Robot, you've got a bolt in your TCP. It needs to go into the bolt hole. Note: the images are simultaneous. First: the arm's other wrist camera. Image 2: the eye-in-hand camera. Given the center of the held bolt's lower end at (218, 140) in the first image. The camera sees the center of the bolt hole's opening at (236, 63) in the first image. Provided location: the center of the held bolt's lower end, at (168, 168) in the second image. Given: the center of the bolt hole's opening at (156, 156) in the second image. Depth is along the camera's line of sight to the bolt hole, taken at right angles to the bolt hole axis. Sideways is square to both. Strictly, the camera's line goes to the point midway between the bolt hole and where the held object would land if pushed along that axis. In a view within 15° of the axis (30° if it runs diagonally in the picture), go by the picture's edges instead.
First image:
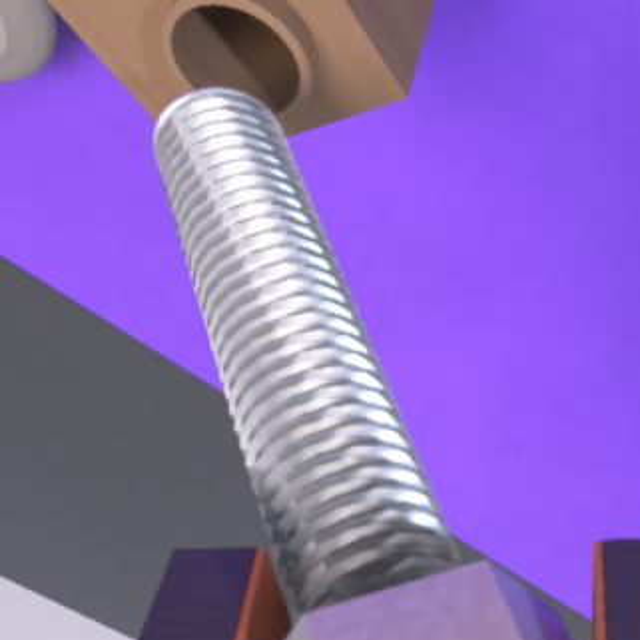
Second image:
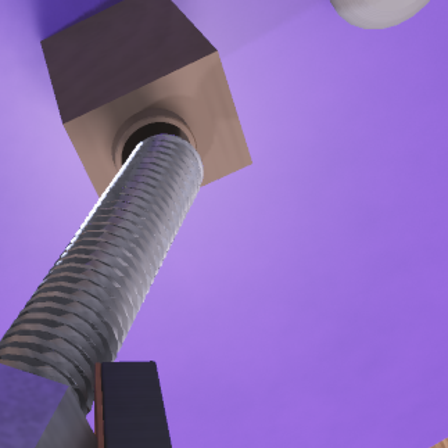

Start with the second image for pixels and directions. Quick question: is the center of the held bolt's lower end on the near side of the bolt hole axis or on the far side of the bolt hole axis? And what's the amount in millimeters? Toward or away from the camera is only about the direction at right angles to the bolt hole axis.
Near side, 3.3 mm
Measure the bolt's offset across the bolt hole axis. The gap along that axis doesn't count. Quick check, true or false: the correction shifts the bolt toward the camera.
False
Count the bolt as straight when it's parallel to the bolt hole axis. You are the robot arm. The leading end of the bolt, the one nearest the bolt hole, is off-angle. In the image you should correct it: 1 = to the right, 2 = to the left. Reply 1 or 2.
2
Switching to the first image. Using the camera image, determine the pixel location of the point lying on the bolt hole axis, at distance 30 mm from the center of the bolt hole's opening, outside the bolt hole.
(180, 187)
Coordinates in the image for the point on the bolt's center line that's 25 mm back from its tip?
(254, 241)
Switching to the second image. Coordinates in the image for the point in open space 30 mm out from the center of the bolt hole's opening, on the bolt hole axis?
(182, 207)
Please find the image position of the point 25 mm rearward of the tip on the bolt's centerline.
(140, 214)
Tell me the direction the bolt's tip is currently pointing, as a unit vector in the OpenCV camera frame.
[0.30, -0.60, 0.74]
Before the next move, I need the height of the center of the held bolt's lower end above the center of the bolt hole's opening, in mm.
14.9 mm
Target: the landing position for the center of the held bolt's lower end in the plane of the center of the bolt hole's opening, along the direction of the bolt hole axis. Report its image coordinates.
(156, 144)
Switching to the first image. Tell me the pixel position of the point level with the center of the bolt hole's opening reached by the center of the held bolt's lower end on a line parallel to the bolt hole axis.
(244, 82)
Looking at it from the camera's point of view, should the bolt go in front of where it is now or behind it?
front
